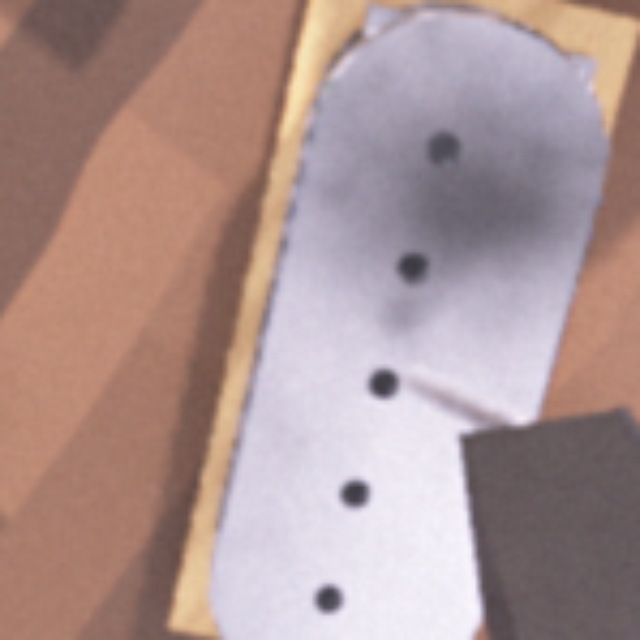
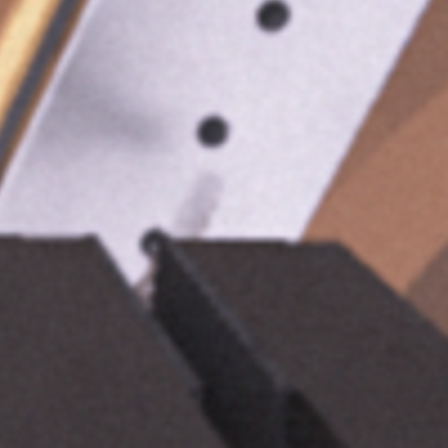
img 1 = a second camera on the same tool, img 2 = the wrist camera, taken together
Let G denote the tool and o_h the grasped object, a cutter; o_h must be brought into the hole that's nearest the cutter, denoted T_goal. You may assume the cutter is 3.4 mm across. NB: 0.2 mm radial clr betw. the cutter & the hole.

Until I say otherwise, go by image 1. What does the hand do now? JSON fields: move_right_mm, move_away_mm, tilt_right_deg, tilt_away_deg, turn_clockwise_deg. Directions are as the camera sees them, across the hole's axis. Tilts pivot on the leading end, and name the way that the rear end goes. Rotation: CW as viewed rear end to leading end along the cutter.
{"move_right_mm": -3.1, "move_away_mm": 2.8, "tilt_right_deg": -20, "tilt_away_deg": -1, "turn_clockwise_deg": 0}
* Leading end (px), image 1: [413, 381]
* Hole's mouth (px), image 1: [383, 384]
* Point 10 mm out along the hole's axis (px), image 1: [388, 409]
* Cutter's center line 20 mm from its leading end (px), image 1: [500, 423]
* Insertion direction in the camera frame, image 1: [-0.02, -0.34, 0.94]
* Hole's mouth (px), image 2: [213, 131]
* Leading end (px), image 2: [208, 187]
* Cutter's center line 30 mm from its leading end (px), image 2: [166, 268]
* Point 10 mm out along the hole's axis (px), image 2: [238, 154]
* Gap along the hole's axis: 11.4 mm
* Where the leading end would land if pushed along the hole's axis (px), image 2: [182, 160]
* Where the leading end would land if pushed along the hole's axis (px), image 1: [407, 353]
